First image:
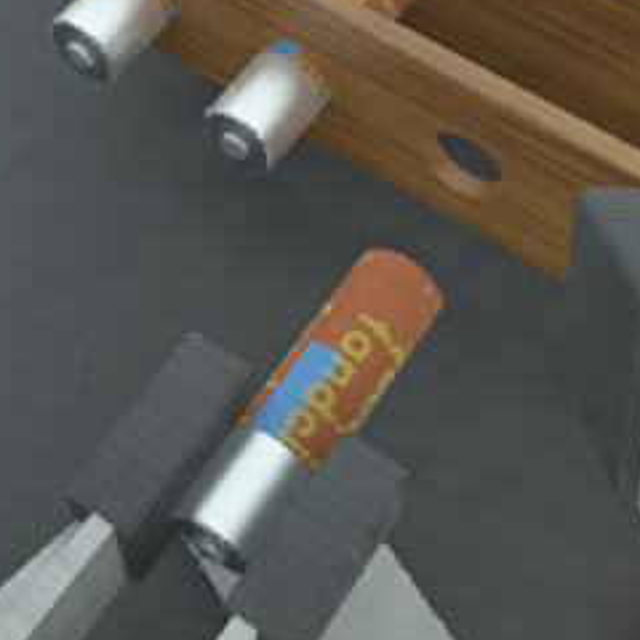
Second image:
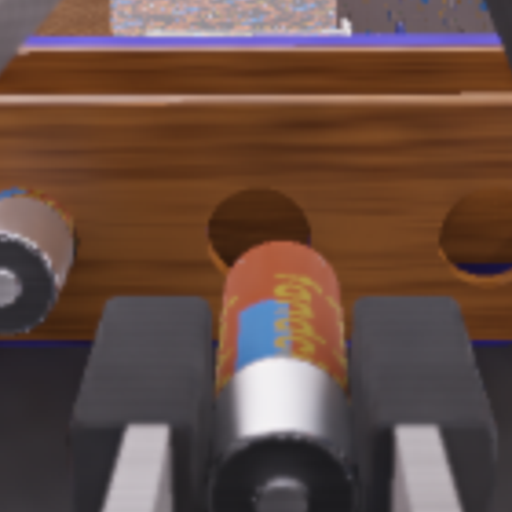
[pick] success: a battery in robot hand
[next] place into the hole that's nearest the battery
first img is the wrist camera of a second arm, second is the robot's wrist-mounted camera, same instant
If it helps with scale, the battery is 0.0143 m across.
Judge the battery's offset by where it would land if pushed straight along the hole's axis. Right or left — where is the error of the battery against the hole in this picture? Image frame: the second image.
Right
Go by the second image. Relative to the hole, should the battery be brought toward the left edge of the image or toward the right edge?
It should be brought toward the left edge.
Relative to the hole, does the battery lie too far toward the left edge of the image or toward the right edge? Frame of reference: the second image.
It lies too far toward the right edge.
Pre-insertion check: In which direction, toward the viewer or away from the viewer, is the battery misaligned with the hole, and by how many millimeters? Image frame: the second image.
Toward the viewer, 1.5 mm
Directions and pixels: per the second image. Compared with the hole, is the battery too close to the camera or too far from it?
Too close
